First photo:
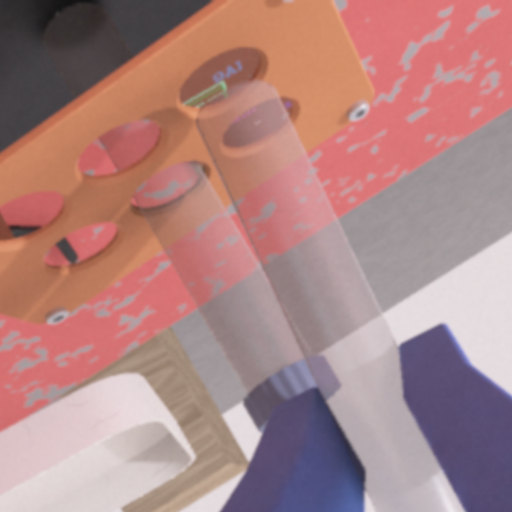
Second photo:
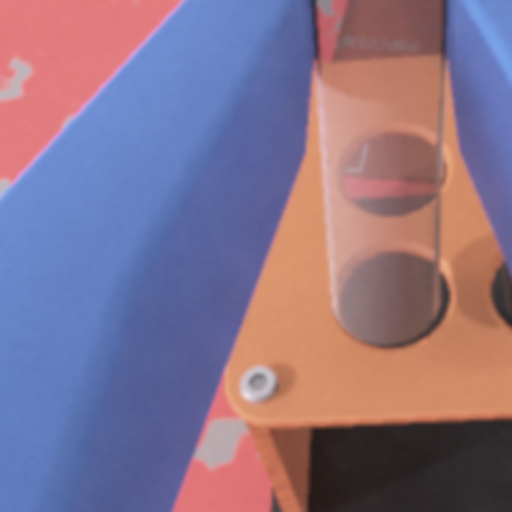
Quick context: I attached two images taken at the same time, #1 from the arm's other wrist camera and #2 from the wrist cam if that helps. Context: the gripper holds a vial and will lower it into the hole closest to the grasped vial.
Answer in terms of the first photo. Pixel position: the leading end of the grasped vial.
(234, 103)

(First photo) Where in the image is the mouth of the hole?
(223, 84)

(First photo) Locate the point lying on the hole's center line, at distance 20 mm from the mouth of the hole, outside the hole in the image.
(276, 170)

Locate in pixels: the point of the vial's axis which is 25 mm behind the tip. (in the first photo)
(291, 226)

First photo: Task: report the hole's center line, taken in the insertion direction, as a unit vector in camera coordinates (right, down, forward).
[-0.51, -0.85, 0.15]

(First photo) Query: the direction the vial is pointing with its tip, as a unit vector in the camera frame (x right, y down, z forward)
[-0.42, -0.90, 0.10]

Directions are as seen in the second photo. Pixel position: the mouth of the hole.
(393, 294)

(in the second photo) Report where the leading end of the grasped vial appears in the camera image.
(385, 301)

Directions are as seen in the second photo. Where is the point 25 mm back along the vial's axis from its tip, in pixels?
(383, 197)

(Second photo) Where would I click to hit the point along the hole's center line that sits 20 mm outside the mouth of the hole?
(376, 220)

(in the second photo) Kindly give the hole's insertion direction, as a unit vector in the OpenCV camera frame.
[0.14, 0.68, 0.72]

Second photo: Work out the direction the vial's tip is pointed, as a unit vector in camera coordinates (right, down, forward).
[0.02, 0.72, 0.70]

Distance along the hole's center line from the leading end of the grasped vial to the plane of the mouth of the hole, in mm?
7.5 mm

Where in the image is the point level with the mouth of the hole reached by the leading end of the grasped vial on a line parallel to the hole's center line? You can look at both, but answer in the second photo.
(391, 327)

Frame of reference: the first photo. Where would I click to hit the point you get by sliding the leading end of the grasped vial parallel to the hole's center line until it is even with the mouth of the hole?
(213, 70)

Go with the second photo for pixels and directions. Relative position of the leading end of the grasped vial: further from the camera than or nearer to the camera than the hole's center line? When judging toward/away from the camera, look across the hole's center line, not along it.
nearer

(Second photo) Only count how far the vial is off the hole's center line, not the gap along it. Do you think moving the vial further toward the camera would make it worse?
Yes

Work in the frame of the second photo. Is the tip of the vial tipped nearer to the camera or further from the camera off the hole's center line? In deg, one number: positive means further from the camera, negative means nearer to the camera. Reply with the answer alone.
-1

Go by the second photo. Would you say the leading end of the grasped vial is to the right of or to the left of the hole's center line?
left

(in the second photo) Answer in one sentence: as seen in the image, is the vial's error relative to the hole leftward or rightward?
Its error is leftward.

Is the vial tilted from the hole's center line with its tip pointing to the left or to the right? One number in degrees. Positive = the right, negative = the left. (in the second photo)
-7

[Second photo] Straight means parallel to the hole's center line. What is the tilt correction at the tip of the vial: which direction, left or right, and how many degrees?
Right, 7°
